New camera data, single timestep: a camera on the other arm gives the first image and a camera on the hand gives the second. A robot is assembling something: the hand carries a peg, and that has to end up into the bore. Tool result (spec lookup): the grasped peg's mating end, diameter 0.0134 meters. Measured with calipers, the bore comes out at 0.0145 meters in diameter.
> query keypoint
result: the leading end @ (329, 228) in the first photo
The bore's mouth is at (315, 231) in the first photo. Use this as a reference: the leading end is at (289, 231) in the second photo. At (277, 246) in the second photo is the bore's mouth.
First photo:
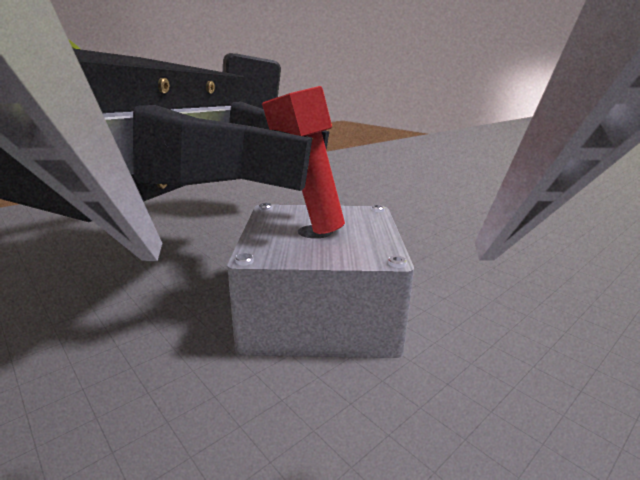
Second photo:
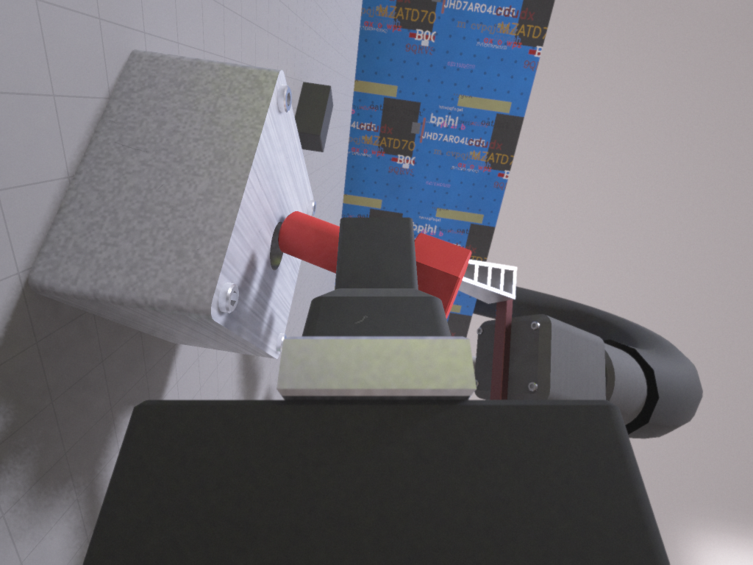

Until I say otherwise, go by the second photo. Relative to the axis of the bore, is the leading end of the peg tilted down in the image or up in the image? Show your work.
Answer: Leading end at (289, 231)
50 mm back along its center line: (445, 291)
If it were straight, that would be at (452, 255)
The difference has a component of 35.3 px down in the image
At about 3.47 px/mm, that's 35.3 / 3.47 = 10.2 mm
Its back end leans asin(10.2 / 50) = 12° that way, so its leading end points up in the image
So: up
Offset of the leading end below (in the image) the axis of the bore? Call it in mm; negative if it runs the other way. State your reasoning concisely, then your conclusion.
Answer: Leading end at (289, 231), bore at (277, 246)
Gap along the axis ≈ 2.0 mm
Pushed straight in, it lands at (283, 230)
Its miss has a component of 16.4 px up in the image
Scale that way ≈ 3.34 px/mm
Offset = 16.4 / 3.34 = 4.9 mm
So: -4.9
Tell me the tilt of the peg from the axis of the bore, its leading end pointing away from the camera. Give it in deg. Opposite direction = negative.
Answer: +13
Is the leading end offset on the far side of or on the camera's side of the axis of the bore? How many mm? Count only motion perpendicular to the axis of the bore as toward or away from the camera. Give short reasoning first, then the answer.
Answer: The second photo: leading end at (289, 231), bore at (277, 246)
The first photo: leading end at (329, 228), bore at (315, 231)
Let g be the gap along the axis, d the offset away from the second photo's camera, and s the offset downward in the second photo
s ≈ -4.9 mm
In the second photo it looks 2.8 mm out along the axis: 0.96 g + 0.27 d + 0.01 s = 2.8
In the first photo it looks 1.3 mm out along the axis: 0.92 g - 0.36 d - 0.14 s = 1.3
Solving: g = 2.0 mm, d = 3.4 mm
So: 3.4 mm to the far side
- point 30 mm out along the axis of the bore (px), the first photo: (315, 158)
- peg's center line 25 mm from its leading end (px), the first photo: (313, 168)
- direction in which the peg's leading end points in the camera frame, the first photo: [0.26, 0.93, 0.27]
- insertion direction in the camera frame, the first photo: [-0.01, 0.91, 0.41]
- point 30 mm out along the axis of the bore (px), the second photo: (378, 261)
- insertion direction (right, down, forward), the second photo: [-0.99, -0.15, 0.02]
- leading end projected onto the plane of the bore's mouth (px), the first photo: (329, 232)
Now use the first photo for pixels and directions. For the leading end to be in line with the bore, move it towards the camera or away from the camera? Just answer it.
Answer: away
